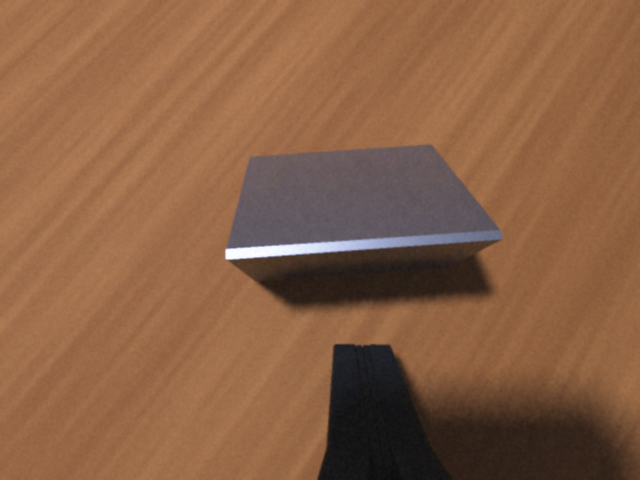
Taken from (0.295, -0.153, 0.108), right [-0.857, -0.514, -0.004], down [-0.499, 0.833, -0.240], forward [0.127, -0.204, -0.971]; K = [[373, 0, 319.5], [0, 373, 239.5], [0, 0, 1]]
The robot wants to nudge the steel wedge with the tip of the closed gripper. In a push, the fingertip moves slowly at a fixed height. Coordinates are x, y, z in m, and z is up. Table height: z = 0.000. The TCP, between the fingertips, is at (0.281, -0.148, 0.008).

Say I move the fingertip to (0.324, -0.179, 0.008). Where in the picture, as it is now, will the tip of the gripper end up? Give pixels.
(282, 198)

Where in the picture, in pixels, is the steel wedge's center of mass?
(350, 217)

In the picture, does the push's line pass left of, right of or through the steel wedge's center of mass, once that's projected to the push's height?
Left of it

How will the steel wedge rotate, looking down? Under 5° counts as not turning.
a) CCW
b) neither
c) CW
c
